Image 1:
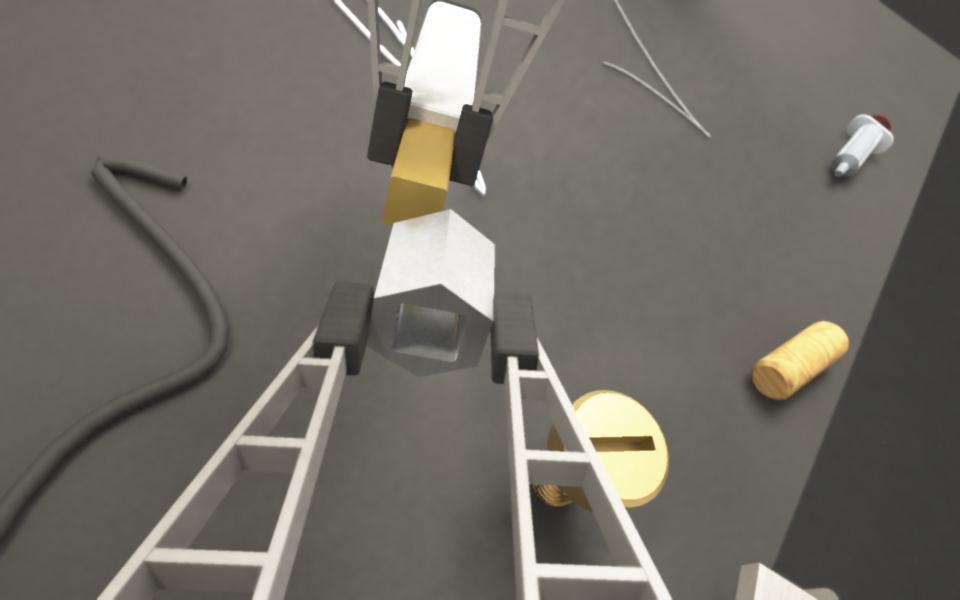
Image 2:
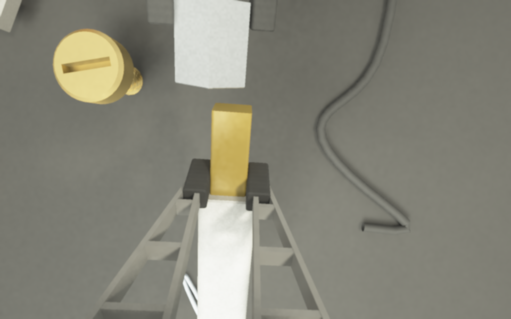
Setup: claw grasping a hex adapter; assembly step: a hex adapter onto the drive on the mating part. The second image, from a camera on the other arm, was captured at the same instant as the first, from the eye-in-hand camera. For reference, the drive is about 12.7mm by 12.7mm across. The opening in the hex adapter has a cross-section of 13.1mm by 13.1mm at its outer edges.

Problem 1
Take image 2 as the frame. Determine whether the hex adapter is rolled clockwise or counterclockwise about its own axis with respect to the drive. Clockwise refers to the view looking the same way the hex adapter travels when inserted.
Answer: Counterclockwise
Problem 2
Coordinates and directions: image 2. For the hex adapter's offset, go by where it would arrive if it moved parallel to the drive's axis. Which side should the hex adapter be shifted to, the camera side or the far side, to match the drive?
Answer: The camera side, 7.2 mm.
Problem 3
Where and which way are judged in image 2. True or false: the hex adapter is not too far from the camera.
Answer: False
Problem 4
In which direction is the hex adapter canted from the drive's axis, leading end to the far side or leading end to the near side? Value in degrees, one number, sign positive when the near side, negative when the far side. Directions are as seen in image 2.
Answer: -1
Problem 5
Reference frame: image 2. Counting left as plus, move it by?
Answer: -7.3 mm
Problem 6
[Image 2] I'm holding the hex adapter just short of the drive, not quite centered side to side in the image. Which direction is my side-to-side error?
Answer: Leftward.
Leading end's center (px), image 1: (439, 256)
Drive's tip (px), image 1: (414, 207)
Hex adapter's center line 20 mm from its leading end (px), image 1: (430, 316)
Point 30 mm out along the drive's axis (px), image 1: (395, 295)
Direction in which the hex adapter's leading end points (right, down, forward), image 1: [0.03, -0.65, 0.76]
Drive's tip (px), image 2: (232, 107)
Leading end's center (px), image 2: (211, 82)
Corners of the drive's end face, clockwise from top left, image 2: (215, 102), (251, 105), (252, 113), (211, 110)
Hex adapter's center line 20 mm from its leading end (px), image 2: (213, 18)
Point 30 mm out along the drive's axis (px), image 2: (237, 7)
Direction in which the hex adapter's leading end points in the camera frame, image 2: [-0.08, 0.92, 0.38]
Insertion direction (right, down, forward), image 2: [-0.08, 0.92, 0.37]
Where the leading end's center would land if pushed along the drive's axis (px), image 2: (211, 102)
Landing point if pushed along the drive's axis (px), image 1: (441, 238)
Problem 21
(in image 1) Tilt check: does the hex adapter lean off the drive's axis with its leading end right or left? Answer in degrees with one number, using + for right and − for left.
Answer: 0
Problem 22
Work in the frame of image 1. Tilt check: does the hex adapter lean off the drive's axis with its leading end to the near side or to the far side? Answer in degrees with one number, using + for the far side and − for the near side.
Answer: 1
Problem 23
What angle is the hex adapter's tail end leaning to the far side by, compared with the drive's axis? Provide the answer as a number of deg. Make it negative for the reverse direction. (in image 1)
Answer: -1
